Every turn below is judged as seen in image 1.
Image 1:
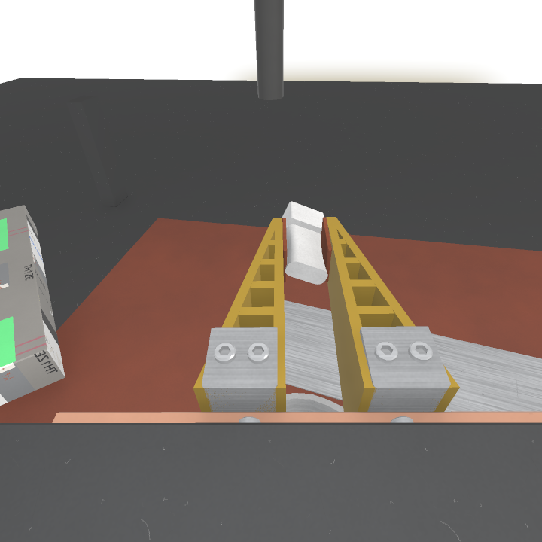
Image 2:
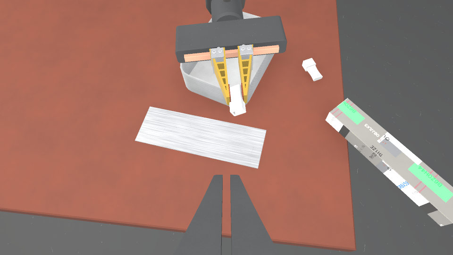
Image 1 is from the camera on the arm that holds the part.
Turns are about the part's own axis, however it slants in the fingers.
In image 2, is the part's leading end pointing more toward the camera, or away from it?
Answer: toward
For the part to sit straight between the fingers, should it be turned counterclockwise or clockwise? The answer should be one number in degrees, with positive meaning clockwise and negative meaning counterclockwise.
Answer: -24
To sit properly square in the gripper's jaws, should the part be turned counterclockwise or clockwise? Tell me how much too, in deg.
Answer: counterclockwise, 24°
